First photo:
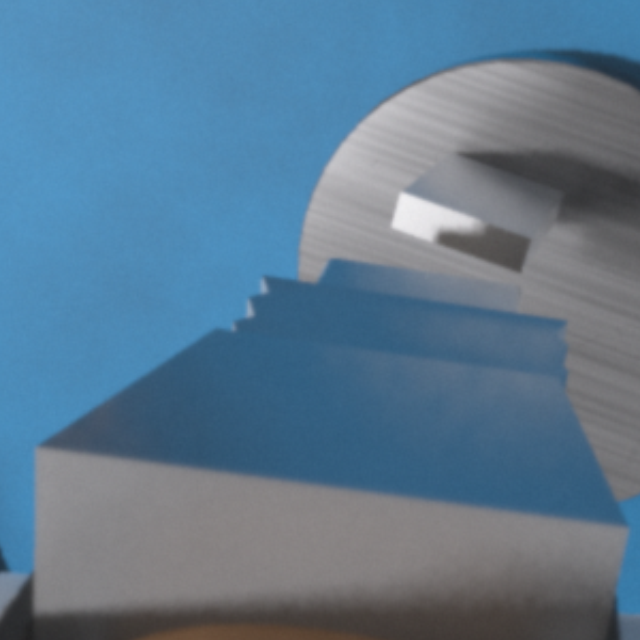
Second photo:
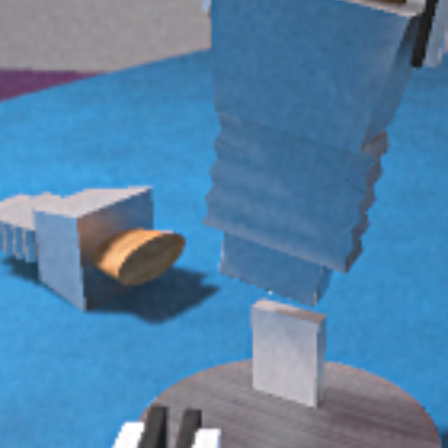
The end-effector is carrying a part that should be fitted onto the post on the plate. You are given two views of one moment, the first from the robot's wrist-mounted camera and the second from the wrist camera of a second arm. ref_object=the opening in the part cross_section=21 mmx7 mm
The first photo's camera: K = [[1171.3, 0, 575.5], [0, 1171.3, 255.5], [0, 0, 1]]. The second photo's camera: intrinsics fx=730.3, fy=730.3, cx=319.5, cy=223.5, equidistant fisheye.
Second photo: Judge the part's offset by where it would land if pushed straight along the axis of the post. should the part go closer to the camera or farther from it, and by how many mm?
farther from the camera, 6.8 mm

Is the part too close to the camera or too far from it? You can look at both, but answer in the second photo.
Too close

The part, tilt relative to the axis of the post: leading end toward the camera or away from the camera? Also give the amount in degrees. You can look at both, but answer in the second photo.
away, 5°

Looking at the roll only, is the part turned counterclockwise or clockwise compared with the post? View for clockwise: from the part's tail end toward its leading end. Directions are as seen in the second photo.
counterclockwise

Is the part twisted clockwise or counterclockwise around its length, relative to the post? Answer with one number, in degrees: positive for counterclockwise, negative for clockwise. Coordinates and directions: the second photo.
8

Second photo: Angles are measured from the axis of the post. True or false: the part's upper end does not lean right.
false
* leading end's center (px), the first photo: x=420, y=310
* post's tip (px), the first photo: x=461, y=233
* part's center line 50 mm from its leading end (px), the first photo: x=361, y=526
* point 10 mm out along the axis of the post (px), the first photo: x=441, y=254
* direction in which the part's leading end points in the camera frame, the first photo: [-0.01, -0.36, 0.93]
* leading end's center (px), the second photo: x=273, y=280
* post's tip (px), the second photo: x=289, y=310
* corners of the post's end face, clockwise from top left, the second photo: x=251, y=306, x=262, y=298, x=327, y=315, x=317, y=323
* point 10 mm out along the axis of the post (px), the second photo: x=289, y=275
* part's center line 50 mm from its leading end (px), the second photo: x=314, y=85
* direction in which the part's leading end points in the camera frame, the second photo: [-0.20, 0.89, 0.41]
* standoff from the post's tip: 11.7 mm
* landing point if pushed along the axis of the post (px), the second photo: x=273, y=322
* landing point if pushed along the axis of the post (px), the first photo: x=444, y=282
